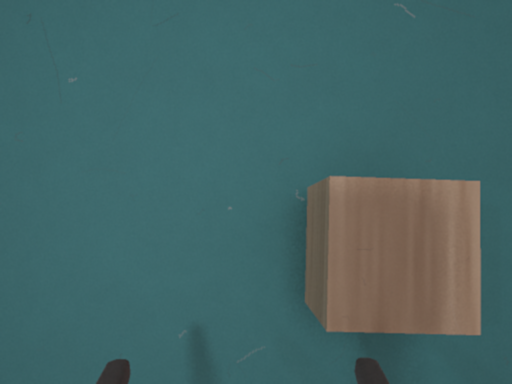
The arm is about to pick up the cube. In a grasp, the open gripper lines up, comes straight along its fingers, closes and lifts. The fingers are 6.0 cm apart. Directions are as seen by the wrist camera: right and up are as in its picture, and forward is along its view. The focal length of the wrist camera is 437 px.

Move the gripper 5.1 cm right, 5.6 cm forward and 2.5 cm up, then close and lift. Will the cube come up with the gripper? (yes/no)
yes

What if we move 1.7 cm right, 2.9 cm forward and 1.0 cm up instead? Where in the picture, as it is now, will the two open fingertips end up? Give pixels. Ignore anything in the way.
[207, 300] and [386, 300]

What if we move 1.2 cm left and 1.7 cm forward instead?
[107, 345] and [304, 344]

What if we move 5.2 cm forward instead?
[169, 313] and [324, 312]
